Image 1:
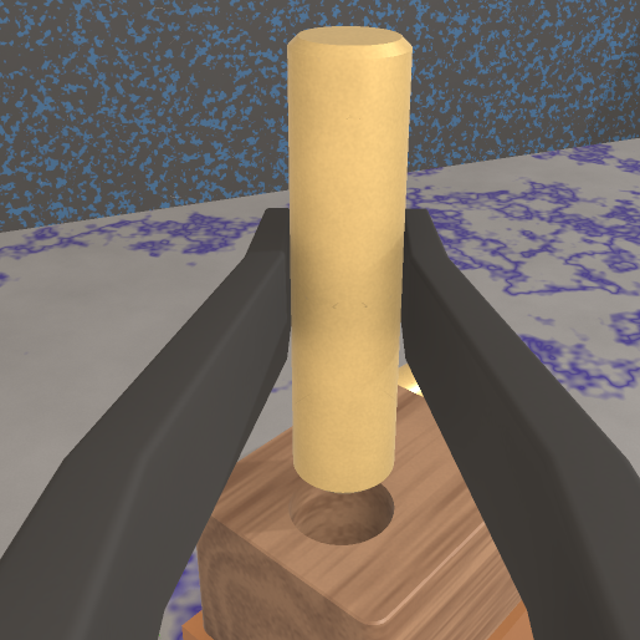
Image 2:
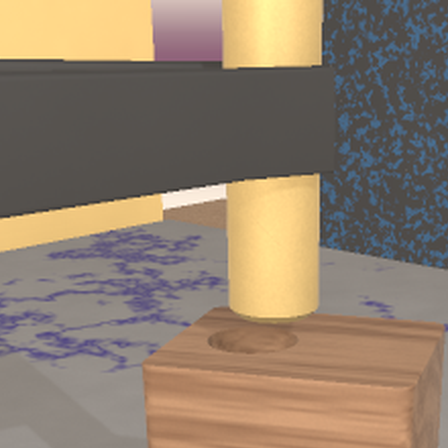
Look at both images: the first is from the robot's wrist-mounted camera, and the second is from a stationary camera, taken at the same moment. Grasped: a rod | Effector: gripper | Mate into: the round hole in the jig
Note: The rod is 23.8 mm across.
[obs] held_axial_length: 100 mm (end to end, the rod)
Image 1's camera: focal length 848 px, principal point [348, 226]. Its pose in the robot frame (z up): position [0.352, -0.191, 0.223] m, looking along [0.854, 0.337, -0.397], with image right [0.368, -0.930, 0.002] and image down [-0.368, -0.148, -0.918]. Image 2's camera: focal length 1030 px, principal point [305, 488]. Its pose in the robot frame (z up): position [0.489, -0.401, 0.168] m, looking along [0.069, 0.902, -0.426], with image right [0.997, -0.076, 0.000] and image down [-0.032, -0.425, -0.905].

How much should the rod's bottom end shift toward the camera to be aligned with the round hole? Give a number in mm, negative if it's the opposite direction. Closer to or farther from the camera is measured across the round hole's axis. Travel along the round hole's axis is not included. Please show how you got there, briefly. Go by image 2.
Image 2: tip at [273, 312], round hole at [252, 339]
Image 1: tip at [343, 465], round hole at [341, 506]
Let g be the gap along the axis, d the offset away from image 2's camera, and s the offset to the right in image 2
s ≈ 5.8 mm
In image 2 it looks 7.1 mm out along the axis: 0.96 g + 0.29 d = 7.1
In image 1 it looks 0.5 mm across the axis (right is positive): -0.91 d + 0.41 s = 0.5
Solving: g = 6.8 mm, d = 2.1 mm
So: +2.1
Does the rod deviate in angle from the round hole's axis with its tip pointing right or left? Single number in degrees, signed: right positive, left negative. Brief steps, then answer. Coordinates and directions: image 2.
Tip at [273, 312]
50 mm back along its center line: [272, 115]
If it were straight, that would be at [271, 115]
The difference has a component of 1.5 px right
At about 4.04 px/mm, that's 1.5 / 4.04 = 0.4 mm
Its top leans asin(0.4 / 50) = 0° that way
So: 0
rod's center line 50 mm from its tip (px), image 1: [346, 274]
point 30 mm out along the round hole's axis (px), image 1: [341, 397]
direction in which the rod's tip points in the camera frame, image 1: [-0.01, 0.92, 0.39]
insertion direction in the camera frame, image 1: [0.00, 0.92, 0.40]
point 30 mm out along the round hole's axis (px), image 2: [250, 226]
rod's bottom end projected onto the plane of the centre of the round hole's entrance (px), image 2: [274, 337]
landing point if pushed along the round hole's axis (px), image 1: [343, 488]
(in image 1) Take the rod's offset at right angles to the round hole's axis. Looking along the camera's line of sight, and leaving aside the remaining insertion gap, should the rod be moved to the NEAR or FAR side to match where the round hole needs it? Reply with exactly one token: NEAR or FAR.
NEAR
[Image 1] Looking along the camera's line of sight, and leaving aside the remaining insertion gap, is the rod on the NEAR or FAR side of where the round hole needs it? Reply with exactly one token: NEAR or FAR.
FAR
